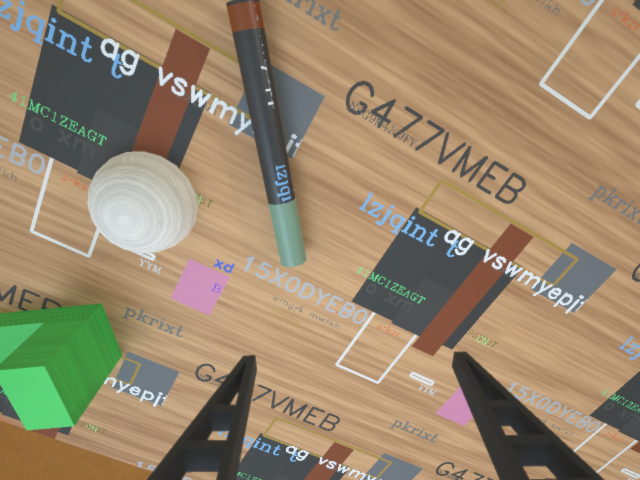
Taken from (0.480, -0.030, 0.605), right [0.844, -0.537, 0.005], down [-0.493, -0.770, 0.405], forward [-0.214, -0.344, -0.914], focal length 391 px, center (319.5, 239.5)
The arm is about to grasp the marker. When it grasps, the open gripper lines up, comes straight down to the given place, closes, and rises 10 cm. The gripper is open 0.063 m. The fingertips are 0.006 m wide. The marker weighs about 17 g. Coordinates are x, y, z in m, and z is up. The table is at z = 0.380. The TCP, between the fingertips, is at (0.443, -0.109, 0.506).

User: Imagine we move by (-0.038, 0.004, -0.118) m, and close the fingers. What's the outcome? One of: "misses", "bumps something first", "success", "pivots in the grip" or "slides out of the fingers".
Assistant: success
